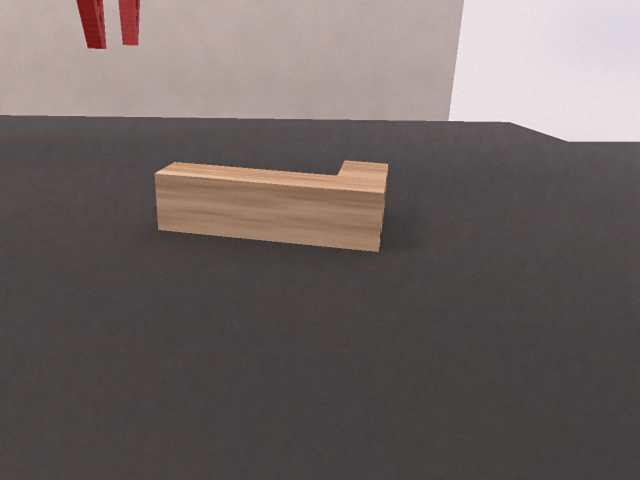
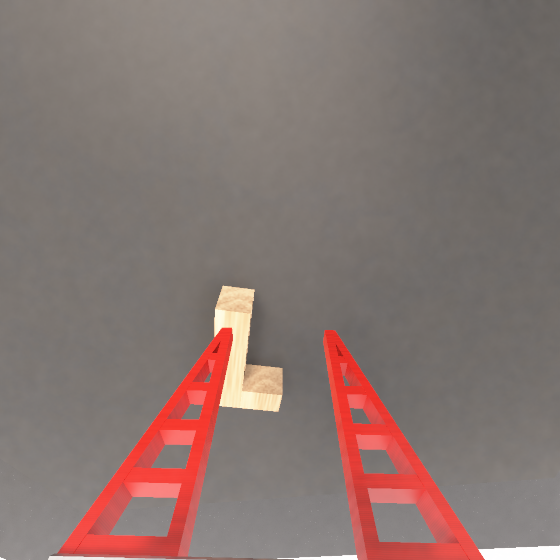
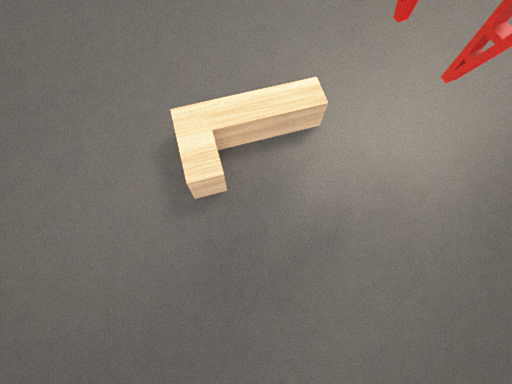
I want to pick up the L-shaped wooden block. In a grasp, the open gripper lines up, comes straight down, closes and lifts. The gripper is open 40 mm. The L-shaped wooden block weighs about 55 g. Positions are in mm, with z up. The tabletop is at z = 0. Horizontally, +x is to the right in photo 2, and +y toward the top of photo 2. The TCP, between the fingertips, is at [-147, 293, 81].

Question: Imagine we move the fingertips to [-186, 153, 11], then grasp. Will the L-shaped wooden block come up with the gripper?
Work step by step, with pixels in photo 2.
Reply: Open fingertips: [216, 391] and [259, 392]
Their height above the table: 11 mm
Way in: a finger hits the L-shaped wooden block at [263, 407].
Answer: No

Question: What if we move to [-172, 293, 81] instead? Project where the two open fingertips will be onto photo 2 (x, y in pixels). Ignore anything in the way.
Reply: [176, 331] and [267, 334]

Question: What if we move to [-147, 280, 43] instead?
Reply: [245, 303] and [314, 304]

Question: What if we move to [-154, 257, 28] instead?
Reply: [239, 317] and [299, 318]

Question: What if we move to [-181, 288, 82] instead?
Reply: [157, 342] and [246, 344]
